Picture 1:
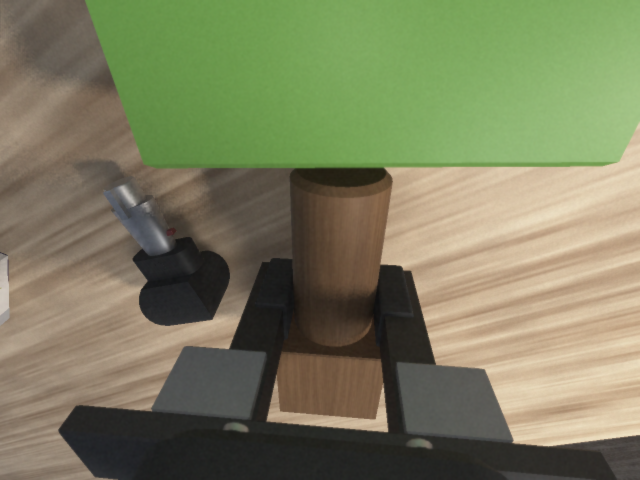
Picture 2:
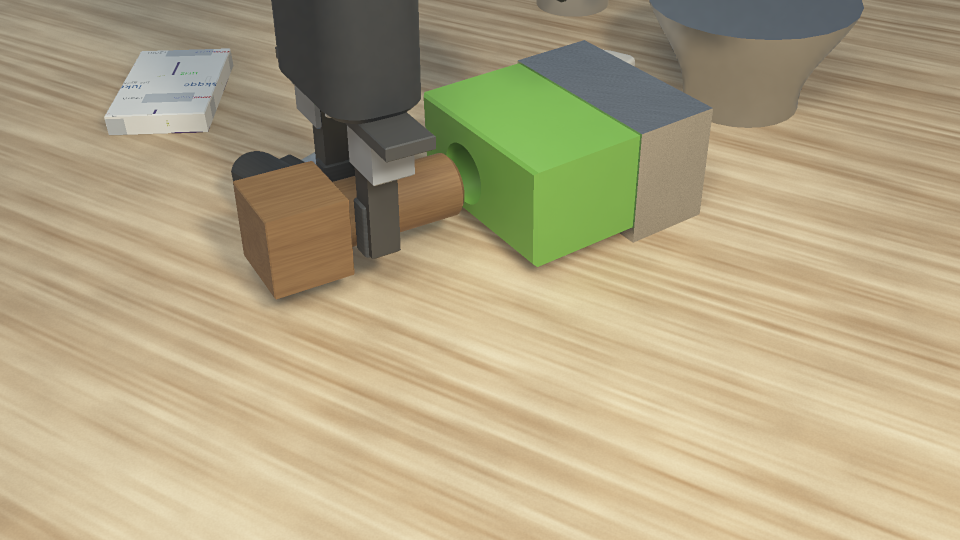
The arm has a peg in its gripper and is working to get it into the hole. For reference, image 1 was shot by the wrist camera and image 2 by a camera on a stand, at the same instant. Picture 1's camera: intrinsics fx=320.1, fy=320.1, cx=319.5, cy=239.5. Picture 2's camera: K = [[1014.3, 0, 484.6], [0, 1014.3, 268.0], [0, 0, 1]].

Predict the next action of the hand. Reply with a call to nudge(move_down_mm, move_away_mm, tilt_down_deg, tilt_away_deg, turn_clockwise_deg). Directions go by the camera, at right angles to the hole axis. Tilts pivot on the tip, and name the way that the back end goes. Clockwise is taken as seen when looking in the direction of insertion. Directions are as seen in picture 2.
nudge(-2.1, 5.2, 3, -1, 0)
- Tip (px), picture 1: [341, 169]
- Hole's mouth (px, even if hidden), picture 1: [321, 131]
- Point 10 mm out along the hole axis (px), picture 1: [322, 166]
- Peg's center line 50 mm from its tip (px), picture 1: [333, 299]
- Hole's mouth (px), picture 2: [463, 173]
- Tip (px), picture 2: [450, 183]
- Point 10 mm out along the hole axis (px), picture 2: [445, 180]
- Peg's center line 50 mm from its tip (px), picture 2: [350, 212]
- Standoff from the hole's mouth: 10.3 mm
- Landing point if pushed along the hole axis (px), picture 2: [469, 176]
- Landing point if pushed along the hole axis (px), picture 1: [341, 132]
